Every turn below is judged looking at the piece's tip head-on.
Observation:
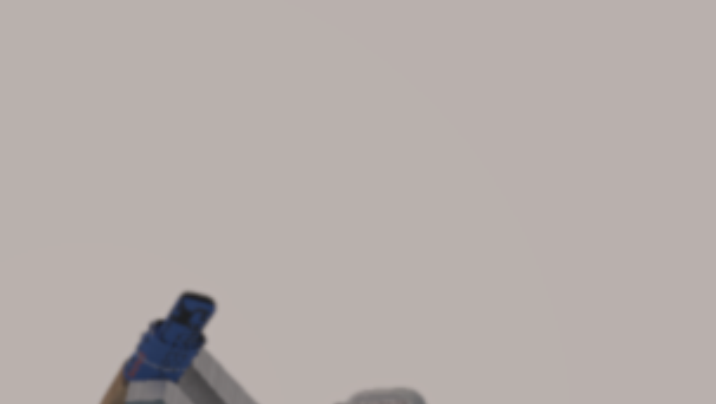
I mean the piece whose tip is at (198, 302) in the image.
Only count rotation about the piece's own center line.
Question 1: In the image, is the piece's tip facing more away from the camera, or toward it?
toward
